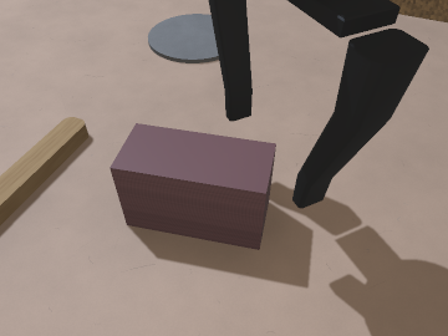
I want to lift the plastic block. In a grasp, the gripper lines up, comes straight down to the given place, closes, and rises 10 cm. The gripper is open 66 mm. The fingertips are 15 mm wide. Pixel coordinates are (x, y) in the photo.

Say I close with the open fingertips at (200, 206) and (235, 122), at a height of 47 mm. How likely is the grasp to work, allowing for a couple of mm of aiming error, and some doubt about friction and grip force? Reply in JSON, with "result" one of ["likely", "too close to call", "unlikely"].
{"result": "too close to call"}
